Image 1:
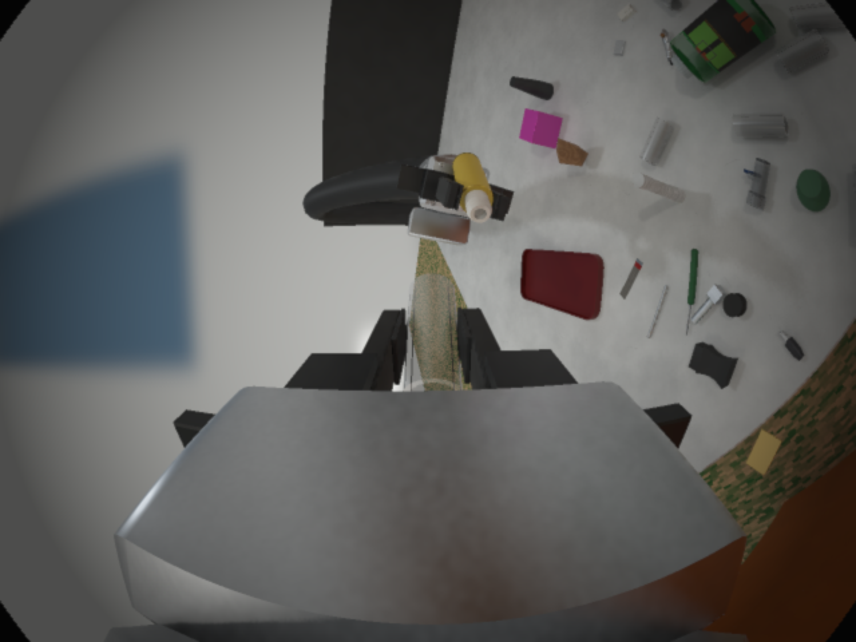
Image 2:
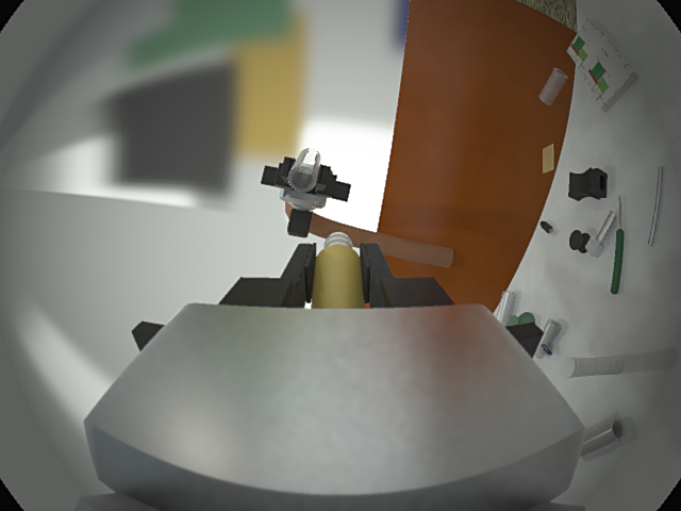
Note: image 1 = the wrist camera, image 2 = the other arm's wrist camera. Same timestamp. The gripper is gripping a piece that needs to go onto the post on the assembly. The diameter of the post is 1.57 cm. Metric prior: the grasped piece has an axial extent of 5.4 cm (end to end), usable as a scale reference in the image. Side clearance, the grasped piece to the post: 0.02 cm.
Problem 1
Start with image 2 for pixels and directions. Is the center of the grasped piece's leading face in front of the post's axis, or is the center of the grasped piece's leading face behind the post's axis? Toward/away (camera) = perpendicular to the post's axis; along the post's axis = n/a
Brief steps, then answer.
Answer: Leading end at [302, 179], post at [338, 241]
Gap along the axis ≈ 59.4 mm
Pushed straight on, it lands at [287, 220]
Its miss has a component of 13.1 px toward the viewer
Scale that way ≈ 1.51 px/mm
Offset = 13.1 / 1.51 = 8.7 mm
Answer: In front
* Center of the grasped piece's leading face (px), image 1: [431, 290]
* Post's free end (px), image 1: [480, 214]
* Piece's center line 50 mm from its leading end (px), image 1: [432, 384]
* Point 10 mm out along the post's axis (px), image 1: [482, 222]
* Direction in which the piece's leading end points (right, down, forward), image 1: [0.00, -0.75, 0.66]
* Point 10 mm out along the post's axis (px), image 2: [338, 231]
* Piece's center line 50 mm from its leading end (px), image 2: [309, 159]
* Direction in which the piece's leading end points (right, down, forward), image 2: [0.00, 0.63, -0.78]
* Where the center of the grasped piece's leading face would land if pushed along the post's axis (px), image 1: [430, 223]
